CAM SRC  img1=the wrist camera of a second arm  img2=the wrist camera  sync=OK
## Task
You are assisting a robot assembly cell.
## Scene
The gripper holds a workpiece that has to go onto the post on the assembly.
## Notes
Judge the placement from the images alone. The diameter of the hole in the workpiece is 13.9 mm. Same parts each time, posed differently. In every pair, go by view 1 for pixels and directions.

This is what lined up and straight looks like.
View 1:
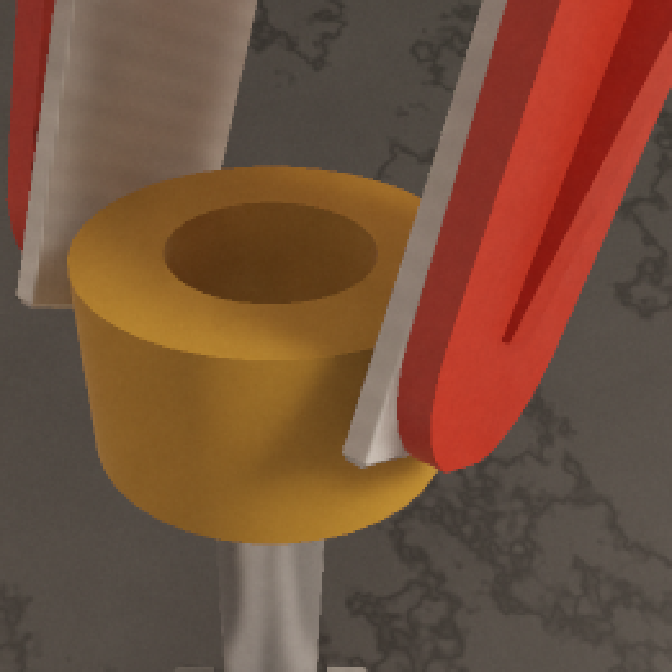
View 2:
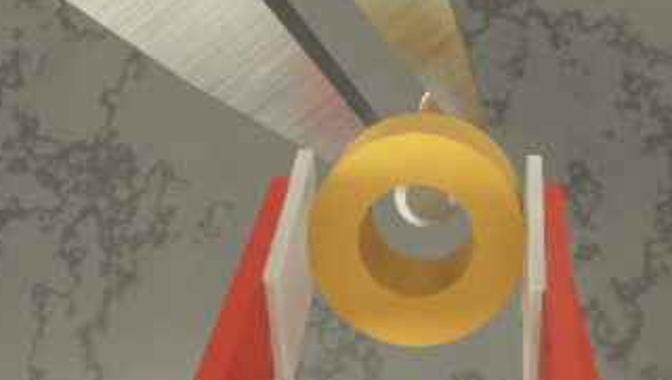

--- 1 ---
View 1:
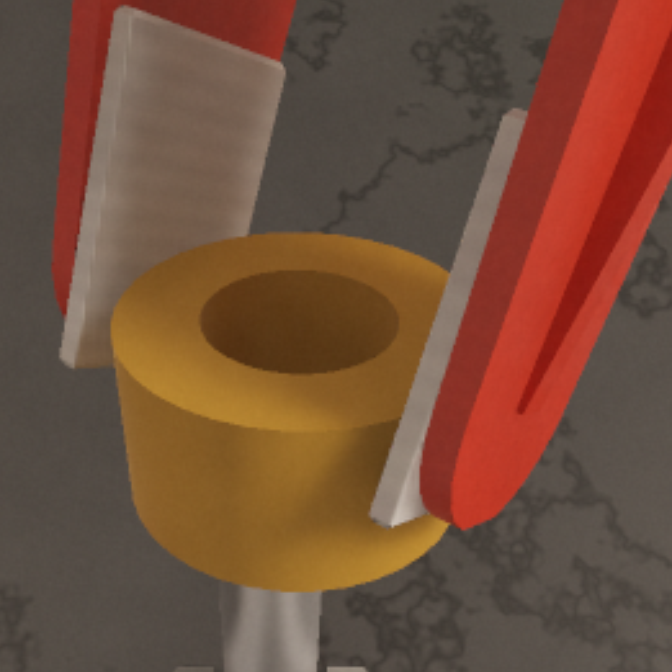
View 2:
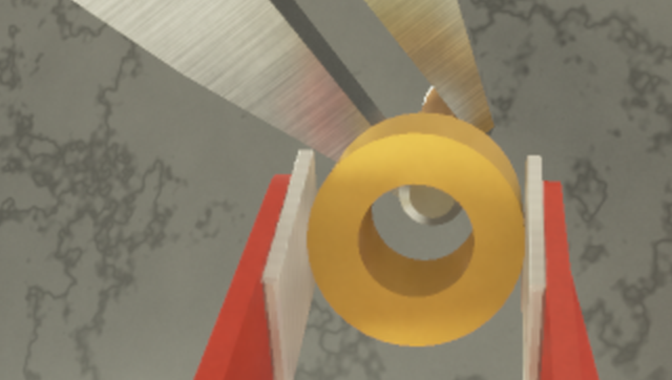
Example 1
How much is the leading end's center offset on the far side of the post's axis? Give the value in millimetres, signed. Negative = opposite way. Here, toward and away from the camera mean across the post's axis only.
+1

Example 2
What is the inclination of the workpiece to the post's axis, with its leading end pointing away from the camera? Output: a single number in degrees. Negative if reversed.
-0.1
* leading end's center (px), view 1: (294, 478)
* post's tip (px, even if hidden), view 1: (270, 486)
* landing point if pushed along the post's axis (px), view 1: (294, 479)

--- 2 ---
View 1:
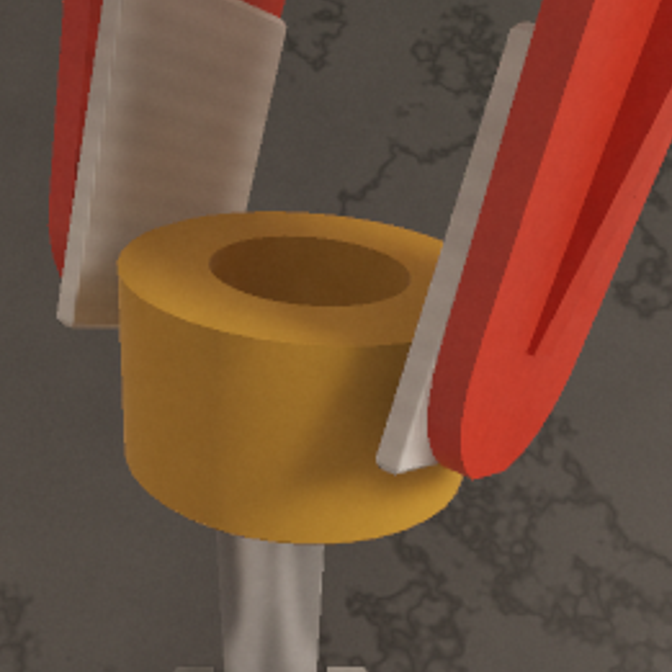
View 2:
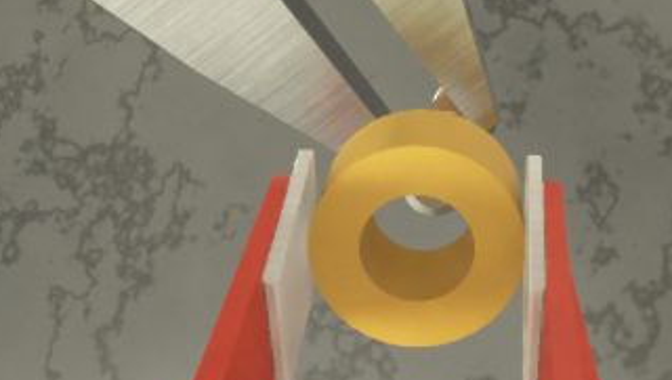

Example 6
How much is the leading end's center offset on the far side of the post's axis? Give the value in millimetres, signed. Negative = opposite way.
0

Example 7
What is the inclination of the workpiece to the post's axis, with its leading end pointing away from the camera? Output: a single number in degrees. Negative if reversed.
-8.6
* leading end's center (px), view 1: (293, 451)
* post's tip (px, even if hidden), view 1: (270, 486)
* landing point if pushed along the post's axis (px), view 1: (293, 482)

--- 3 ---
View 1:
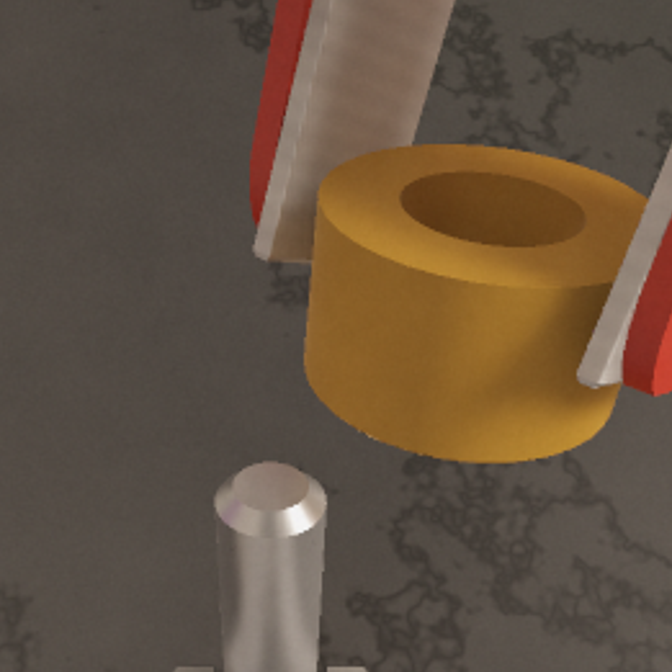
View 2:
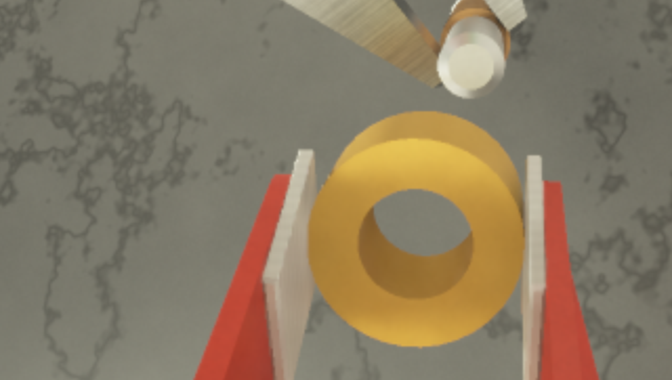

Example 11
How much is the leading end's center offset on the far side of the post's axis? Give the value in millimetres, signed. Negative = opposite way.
+13

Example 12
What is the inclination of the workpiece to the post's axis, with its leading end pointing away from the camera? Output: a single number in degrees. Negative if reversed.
-2.6
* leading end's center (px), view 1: (456, 374)
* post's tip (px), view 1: (270, 486)
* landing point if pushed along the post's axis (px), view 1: (450, 407)

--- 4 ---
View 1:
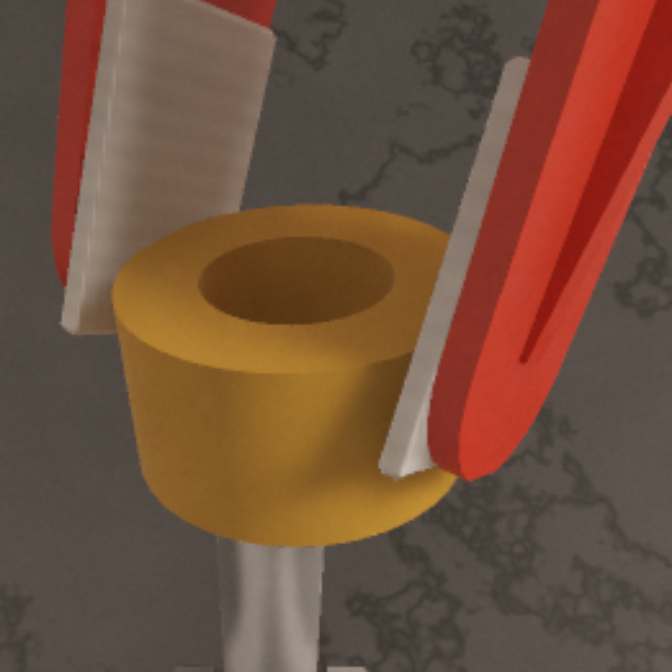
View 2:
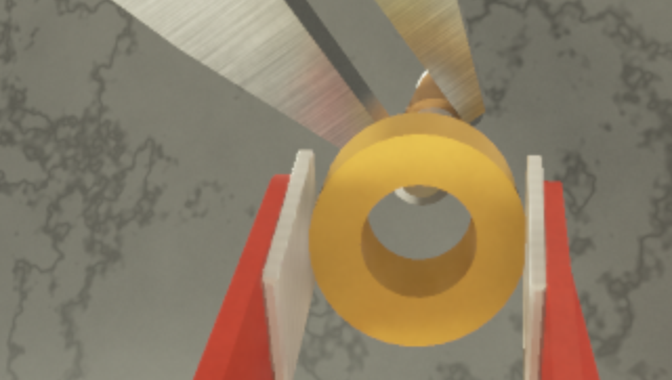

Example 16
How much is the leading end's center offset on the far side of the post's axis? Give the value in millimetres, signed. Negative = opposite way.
+3

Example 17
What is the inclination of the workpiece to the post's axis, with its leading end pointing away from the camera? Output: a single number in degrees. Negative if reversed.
-2.7
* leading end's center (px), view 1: (300, 444)
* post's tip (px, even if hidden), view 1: (270, 486)
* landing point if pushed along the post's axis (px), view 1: (300, 460)

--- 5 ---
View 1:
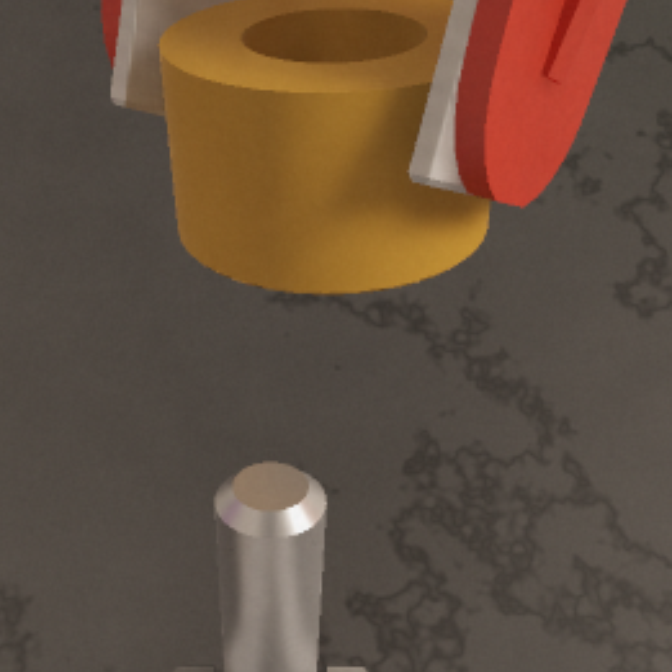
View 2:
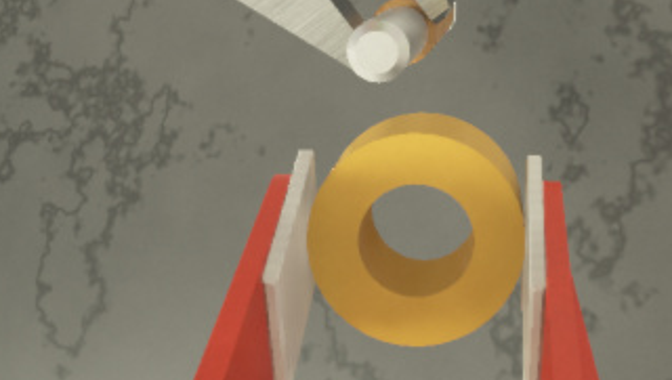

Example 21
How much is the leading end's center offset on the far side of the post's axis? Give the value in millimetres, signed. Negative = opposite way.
+21

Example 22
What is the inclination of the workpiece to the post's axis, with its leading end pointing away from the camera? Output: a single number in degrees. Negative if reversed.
-1.2
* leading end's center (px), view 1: (331, 222)
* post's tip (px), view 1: (270, 486)
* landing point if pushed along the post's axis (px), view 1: (325, 348)
